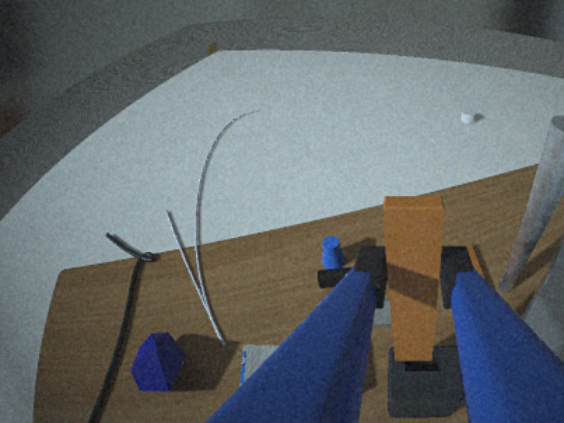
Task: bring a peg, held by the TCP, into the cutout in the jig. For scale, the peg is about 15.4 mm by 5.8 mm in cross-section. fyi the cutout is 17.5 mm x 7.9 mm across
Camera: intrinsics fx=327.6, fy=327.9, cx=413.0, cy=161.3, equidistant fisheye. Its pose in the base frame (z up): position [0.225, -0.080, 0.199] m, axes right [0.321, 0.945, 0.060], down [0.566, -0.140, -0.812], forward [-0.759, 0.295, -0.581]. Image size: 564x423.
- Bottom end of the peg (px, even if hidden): (413, 355)
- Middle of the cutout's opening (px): (422, 364)
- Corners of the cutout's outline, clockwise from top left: (404, 357), (440, 356), (440, 371), (404, 371)
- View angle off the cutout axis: 20°
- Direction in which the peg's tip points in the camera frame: [0.00, 0.88, 0.48]
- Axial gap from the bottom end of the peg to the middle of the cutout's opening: 23 mm
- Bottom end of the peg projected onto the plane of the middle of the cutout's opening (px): (410, 371)
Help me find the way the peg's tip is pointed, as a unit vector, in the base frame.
[0.14, 0.02, -0.99]
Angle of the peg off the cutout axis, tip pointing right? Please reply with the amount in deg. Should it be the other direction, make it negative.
5
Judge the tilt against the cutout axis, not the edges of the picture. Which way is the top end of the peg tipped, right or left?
It's tipped left.
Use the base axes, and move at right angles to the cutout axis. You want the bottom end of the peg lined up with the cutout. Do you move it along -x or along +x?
-x
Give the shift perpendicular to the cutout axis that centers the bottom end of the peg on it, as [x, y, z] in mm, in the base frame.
[-1.8, 6.9, 0.0]
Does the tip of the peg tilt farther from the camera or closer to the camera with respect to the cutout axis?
Closer
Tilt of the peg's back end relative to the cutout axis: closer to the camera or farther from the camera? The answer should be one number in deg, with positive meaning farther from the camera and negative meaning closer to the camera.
6
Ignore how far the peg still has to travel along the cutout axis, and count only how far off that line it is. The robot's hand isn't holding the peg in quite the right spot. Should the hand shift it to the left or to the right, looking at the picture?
It should shift it to the right.
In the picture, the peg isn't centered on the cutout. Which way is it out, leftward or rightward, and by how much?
Leftward, 5 mm
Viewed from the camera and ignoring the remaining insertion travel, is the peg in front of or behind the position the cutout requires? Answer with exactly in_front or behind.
in_front
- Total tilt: 8°
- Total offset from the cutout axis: 7 mm
